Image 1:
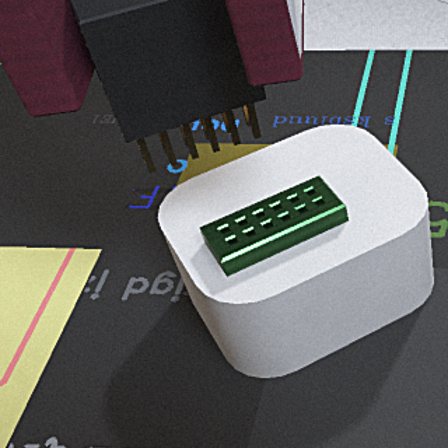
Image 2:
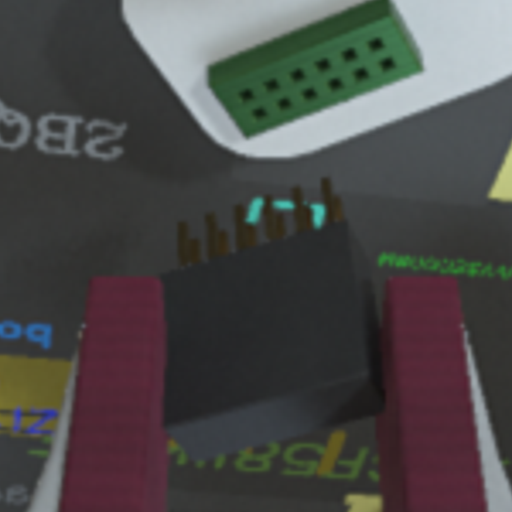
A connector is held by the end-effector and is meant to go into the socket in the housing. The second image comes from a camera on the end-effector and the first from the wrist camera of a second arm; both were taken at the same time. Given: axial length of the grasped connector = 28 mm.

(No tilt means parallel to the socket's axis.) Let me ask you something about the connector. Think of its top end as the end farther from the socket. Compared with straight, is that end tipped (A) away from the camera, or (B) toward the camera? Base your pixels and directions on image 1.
B

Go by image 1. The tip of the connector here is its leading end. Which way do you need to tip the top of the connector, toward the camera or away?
away

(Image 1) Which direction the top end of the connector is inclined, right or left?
It is inclined to the right.

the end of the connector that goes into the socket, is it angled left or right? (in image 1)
left

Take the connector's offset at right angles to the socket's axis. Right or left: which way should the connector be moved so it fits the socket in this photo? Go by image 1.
right

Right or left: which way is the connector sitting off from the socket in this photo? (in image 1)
left

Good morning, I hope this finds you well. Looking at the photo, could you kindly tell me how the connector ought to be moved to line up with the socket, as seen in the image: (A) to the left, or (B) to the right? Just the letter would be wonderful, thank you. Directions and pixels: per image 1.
B

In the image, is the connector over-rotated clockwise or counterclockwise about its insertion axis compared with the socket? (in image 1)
clockwise

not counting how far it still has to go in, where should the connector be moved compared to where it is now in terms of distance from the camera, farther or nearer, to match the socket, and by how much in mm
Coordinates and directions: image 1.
farther, 1.4 mm

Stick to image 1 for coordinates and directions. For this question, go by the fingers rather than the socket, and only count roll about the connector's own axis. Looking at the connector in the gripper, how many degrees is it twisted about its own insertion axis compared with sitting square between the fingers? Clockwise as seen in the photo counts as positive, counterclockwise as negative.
-21°

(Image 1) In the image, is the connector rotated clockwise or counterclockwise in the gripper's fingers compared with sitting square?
counterclockwise

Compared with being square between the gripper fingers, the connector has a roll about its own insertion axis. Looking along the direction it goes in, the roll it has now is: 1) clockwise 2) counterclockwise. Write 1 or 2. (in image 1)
2
